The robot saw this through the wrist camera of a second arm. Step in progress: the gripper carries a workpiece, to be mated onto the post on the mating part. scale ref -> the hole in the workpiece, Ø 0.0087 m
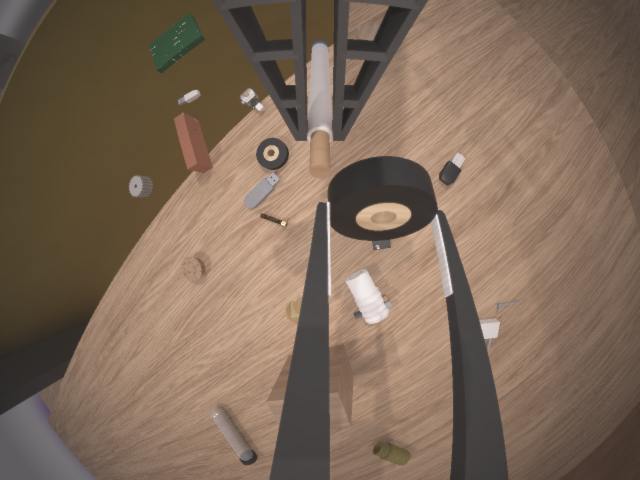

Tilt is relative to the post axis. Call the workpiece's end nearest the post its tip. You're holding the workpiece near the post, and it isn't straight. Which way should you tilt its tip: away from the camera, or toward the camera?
away
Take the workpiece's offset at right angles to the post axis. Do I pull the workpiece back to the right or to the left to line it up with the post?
left
